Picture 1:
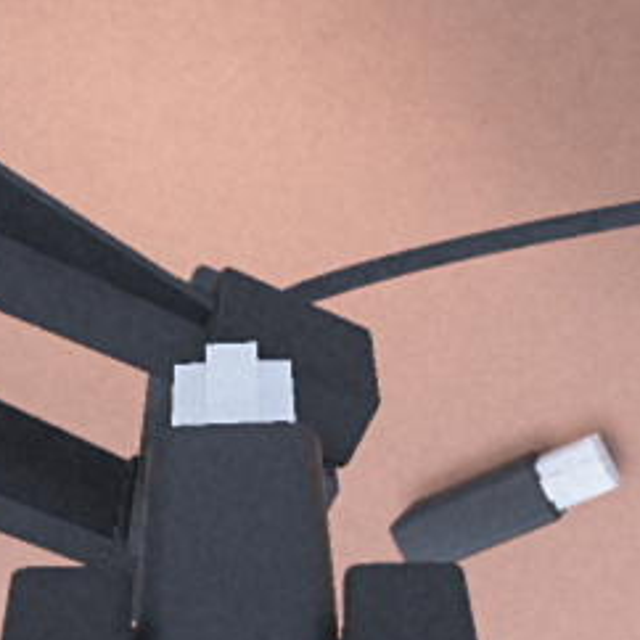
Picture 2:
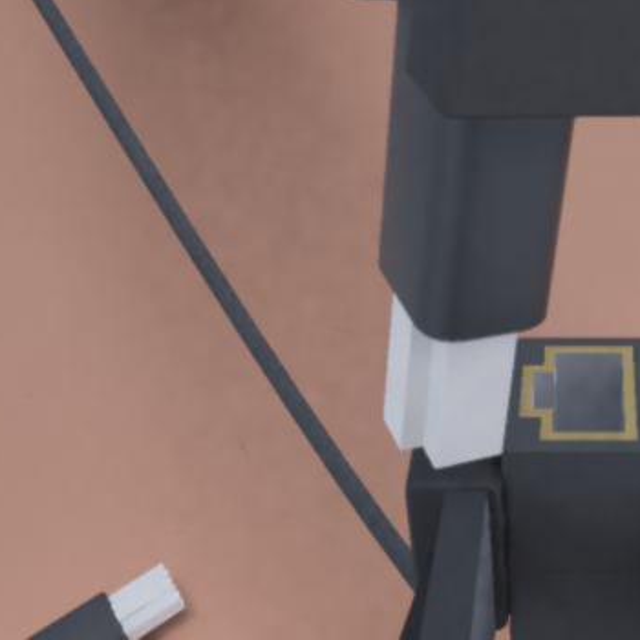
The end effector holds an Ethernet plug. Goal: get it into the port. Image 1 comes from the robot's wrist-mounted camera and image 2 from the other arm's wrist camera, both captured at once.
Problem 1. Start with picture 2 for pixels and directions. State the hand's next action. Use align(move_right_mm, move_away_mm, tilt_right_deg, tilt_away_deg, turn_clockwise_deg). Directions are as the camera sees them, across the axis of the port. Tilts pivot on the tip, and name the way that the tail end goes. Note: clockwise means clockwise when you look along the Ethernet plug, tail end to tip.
align(14.3, 5.2, -8, -3, 27)
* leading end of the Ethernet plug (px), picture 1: (233, 389)
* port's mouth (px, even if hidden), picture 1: (233, 517)
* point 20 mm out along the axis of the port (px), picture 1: (234, 619)
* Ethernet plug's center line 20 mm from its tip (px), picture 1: (235, 507)
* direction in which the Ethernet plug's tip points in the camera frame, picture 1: [0.00, -0.45, 0.89]
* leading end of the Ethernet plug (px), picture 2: (446, 424)
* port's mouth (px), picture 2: (588, 390)
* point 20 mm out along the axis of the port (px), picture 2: (588, 224)
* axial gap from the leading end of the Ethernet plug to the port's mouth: 1.2 mm
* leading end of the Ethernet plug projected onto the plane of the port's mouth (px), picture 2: (446, 434)
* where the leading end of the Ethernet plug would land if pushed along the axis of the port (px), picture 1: (233, 384)
